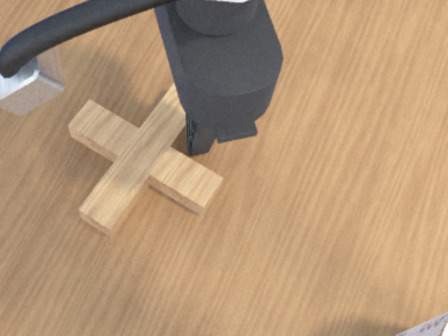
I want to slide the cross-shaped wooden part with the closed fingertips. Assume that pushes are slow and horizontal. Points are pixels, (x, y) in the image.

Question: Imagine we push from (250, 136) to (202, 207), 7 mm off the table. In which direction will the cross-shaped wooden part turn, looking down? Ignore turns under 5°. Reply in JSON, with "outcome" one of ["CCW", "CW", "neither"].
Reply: {"outcome": "CW"}
